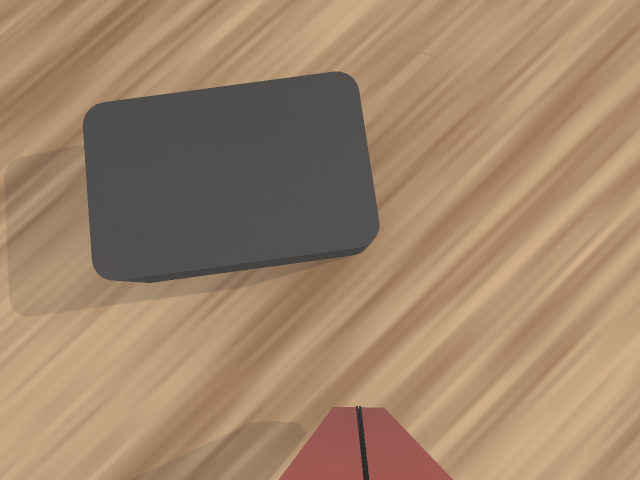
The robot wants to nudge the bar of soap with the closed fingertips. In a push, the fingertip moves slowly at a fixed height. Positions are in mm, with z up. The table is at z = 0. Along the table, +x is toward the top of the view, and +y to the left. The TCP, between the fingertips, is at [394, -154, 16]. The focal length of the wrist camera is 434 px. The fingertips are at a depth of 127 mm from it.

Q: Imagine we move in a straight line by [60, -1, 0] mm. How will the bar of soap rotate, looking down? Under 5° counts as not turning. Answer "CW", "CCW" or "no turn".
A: CCW
